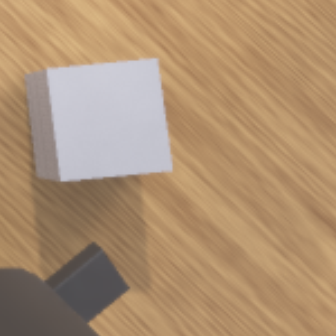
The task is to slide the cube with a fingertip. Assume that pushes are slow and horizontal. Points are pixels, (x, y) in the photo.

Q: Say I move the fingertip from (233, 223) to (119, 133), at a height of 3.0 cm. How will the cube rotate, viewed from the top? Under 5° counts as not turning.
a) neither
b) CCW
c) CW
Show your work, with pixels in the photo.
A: In the photo, it goes mostly left.
The center of mass is at (94, 120). Projected to the push's height, it's at (103, 119).
The push's line passes through the center of mass.
Pushing left, through the center of mass, slides it with almost no turn.
Answer: a
